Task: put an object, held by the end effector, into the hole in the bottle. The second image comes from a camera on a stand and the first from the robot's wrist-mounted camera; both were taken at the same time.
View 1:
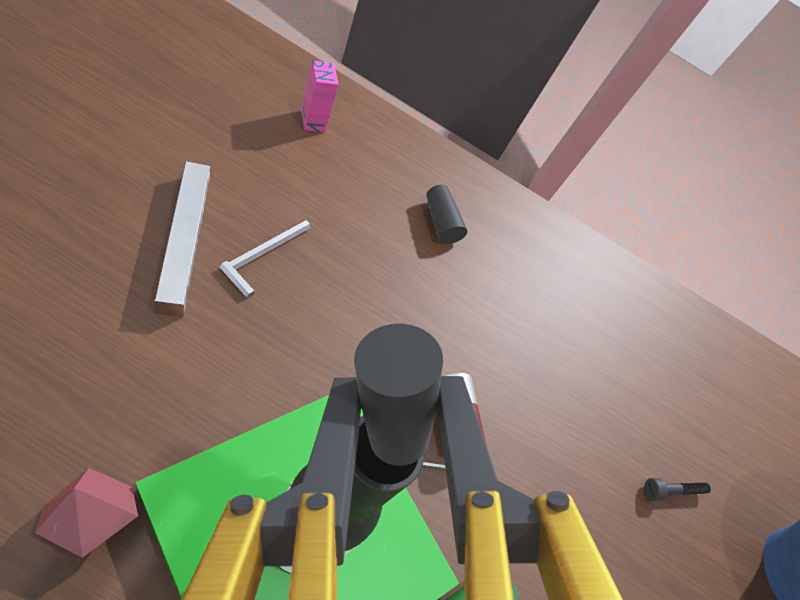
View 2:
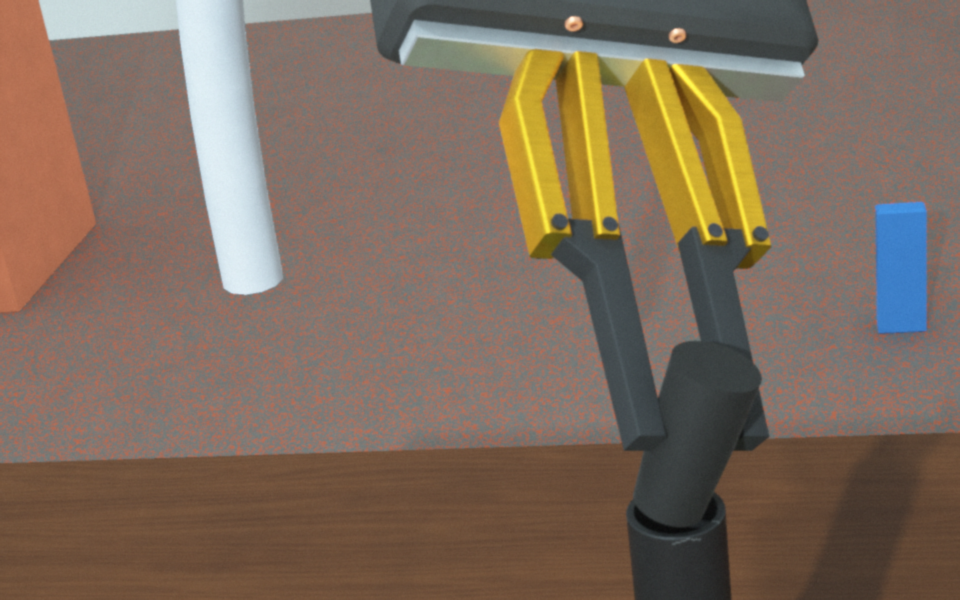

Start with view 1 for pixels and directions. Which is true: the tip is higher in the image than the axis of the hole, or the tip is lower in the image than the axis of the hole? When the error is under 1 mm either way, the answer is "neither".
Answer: higher
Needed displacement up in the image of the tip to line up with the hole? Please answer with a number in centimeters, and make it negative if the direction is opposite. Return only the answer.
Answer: -0.28
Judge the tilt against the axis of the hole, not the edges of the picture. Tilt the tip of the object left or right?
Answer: Left
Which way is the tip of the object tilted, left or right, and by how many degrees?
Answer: Right, 18 degrees
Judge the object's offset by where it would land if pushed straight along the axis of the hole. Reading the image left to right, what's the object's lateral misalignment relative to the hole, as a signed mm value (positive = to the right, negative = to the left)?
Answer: +3.3 mm
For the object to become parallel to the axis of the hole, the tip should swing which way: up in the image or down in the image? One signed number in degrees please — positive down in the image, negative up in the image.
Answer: -9
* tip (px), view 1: (399, 437)
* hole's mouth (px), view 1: (386, 449)
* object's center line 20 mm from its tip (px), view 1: (399, 406)
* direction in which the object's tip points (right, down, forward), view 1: [0.01, 0.65, 0.76]
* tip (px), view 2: (667, 504)
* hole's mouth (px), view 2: (675, 509)
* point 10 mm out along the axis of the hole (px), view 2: (672, 478)
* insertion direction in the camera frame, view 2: [0.12, 0.89, 0.44]
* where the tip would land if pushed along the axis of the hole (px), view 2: (668, 517)
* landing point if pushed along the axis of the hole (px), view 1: (395, 441)
